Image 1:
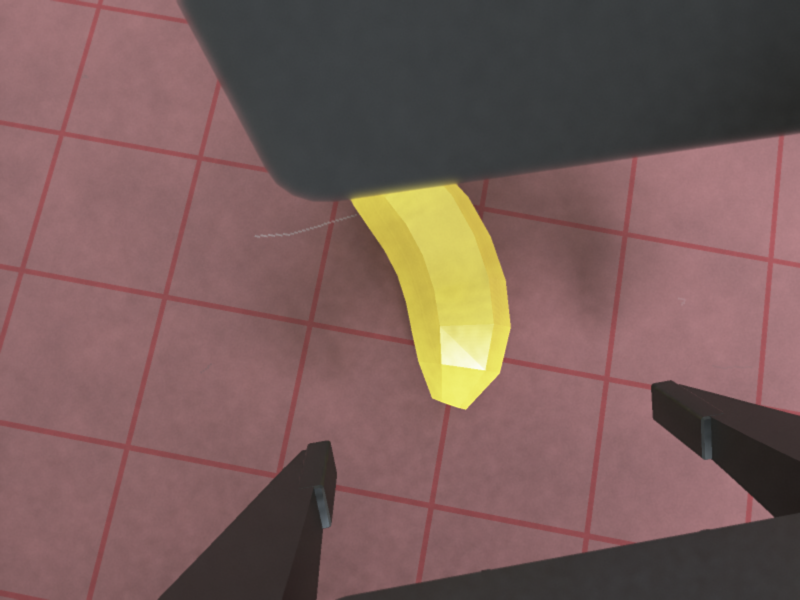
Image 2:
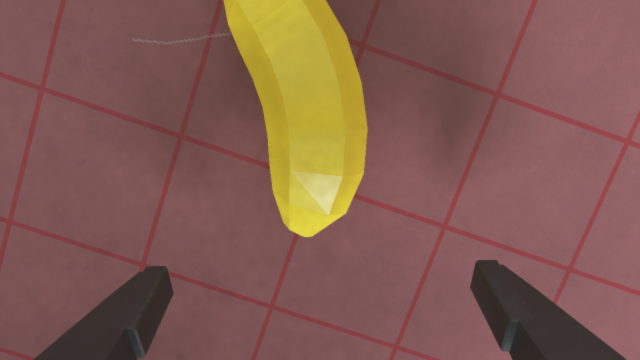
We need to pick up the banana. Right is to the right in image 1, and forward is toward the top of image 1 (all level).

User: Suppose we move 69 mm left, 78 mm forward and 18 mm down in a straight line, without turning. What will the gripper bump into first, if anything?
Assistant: The banana
